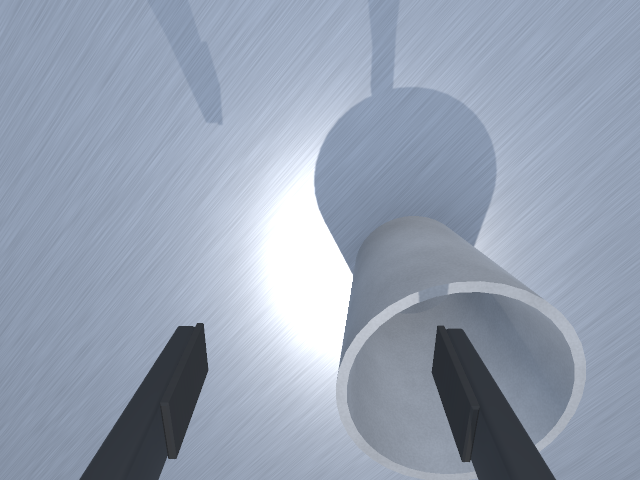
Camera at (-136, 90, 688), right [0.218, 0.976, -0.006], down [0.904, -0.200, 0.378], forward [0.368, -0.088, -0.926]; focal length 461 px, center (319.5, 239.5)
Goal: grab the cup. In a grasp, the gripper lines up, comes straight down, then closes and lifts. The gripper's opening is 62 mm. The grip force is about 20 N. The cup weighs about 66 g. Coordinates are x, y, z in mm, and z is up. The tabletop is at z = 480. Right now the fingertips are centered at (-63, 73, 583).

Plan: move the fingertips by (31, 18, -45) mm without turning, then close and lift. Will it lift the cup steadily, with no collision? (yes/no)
yes

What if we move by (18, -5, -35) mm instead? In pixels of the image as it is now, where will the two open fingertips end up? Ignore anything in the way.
(231, 333) and (404, 334)

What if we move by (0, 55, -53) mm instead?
(381, 235) and (549, 236)

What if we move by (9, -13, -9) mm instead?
(180, 360) and (386, 362)

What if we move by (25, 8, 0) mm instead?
(258, 413) and (471, 415)

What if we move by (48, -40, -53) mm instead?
(181, 381) and (327, 383)

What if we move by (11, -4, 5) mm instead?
(202, 394) and (429, 396)

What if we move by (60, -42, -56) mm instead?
(186, 399) and (326, 401)

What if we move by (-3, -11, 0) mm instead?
(164, 343) and (392, 345)
